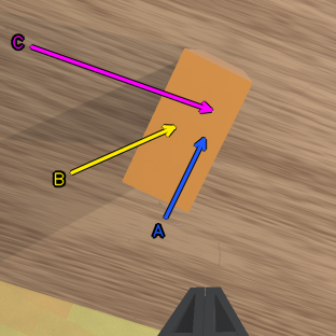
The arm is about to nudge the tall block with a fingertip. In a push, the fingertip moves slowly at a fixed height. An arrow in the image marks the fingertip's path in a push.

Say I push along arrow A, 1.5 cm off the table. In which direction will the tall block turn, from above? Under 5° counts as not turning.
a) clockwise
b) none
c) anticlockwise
c
